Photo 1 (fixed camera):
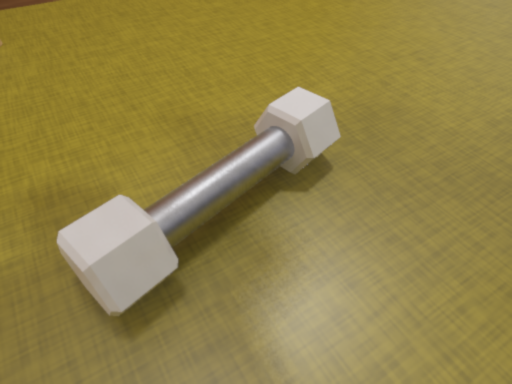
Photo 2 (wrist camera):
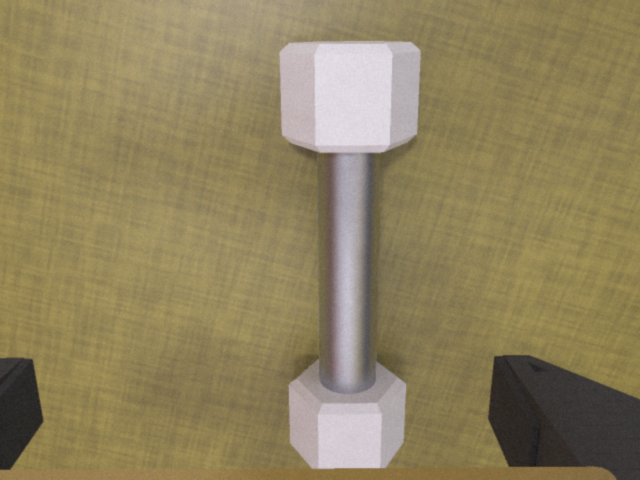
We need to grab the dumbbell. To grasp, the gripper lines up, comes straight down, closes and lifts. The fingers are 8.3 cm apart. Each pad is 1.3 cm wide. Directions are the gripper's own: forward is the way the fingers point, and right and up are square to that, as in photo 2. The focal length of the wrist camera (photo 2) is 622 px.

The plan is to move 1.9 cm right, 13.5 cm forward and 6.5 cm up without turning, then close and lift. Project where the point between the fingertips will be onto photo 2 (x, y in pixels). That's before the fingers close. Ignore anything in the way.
(342, 19)

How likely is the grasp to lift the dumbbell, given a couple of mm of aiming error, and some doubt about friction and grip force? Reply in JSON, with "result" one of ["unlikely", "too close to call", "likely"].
{"result": "unlikely"}
